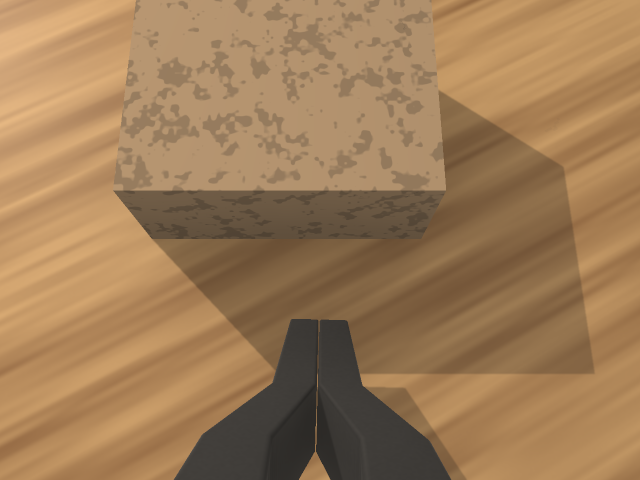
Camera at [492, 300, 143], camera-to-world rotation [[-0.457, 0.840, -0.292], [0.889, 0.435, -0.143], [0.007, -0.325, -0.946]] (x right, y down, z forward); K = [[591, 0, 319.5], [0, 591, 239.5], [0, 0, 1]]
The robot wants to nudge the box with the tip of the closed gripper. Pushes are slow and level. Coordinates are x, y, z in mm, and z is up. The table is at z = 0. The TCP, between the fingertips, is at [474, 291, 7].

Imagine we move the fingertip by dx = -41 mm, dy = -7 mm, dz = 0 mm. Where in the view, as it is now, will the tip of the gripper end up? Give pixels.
[367, 191]

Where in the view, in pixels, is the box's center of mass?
[285, 122]

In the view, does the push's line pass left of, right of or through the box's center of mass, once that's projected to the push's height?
Right of it

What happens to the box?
It slides, and turns counterclockwise by about 20° (seen from above).

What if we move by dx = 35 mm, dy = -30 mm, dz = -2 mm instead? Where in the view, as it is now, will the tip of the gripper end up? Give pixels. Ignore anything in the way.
[123, 432]

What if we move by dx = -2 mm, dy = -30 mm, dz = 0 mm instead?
[210, 284]

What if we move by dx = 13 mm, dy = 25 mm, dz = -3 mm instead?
[390, 455]

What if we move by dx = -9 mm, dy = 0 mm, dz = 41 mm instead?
[344, 265]

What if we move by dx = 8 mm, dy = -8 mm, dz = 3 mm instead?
[269, 362]

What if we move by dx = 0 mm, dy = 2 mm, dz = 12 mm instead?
[326, 346]
